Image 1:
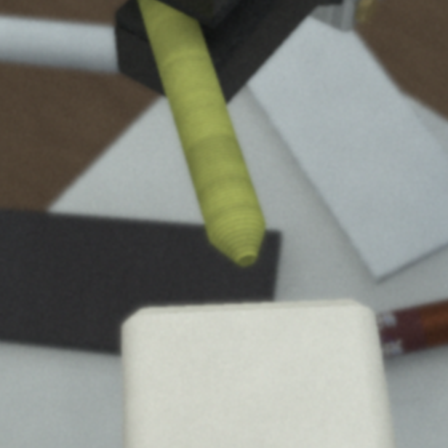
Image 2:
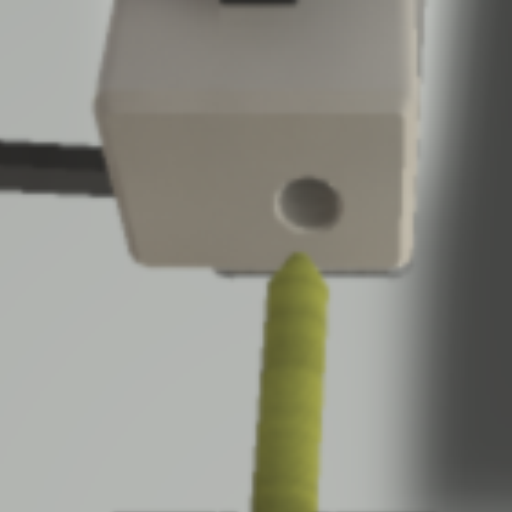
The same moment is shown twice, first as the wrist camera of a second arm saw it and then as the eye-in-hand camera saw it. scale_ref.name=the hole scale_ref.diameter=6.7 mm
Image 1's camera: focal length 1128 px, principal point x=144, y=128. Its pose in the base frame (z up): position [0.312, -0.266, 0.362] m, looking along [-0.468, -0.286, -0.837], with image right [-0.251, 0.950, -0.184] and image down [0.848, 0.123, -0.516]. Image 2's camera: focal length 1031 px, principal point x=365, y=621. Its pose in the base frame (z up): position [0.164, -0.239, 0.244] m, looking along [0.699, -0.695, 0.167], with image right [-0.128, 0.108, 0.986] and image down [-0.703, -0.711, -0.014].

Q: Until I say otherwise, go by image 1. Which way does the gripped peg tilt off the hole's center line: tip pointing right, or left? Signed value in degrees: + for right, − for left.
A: 10.8

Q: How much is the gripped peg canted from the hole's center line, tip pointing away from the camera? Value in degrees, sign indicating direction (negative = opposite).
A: -1.3

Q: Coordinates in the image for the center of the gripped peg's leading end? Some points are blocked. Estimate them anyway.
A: x=246, y=260

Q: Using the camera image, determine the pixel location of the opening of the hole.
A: x=230, y=354

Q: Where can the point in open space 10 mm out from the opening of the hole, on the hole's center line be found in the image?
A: x=223, y=265

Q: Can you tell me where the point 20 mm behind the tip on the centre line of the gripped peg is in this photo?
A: x=201, y=117

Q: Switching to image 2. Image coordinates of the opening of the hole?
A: x=308, y=206

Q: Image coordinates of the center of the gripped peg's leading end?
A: x=299, y=258

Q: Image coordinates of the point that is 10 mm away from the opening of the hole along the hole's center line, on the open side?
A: x=306, y=271

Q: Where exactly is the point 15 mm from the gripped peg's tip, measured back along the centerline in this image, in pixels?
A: x=291, y=386

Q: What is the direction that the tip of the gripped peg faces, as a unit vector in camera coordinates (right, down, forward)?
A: [0.03, -0.95, 0.31]

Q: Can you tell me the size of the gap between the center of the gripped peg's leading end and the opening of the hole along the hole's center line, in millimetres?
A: 11

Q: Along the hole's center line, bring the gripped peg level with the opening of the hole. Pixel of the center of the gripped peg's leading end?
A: x=302, y=187

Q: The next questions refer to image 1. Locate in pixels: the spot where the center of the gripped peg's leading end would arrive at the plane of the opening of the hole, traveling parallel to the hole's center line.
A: x=255, y=355
